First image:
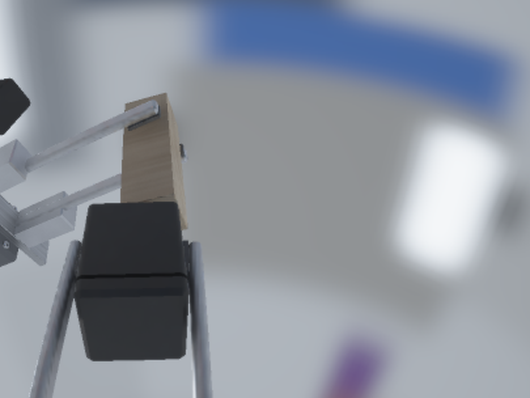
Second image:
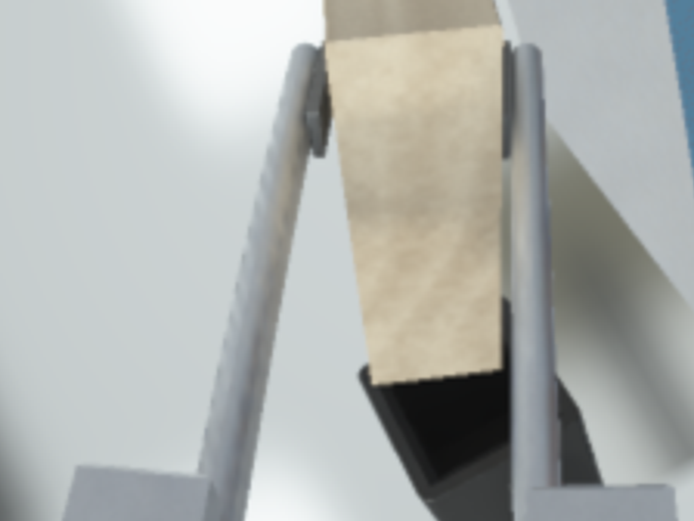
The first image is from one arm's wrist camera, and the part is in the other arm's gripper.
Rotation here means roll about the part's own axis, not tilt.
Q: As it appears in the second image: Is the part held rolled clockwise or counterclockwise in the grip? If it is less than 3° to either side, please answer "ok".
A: Counterclockwise
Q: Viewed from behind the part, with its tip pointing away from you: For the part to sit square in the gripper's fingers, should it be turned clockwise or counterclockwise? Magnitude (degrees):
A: 10° clockwise
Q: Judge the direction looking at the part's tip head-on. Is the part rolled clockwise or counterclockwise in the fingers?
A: Clockwise
